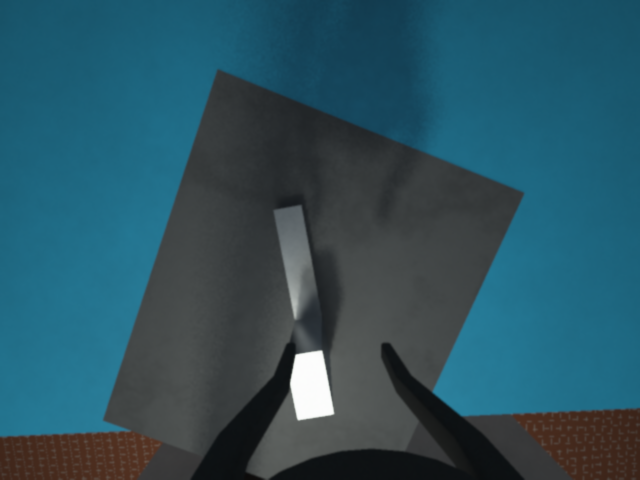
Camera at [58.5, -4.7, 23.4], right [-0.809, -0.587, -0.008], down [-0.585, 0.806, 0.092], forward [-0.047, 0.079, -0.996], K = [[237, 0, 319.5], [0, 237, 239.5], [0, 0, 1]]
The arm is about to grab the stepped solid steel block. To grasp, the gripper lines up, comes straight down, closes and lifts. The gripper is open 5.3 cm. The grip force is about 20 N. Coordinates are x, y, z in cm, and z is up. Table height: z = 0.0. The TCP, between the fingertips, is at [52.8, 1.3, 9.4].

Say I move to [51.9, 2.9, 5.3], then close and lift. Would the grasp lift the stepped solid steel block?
No.
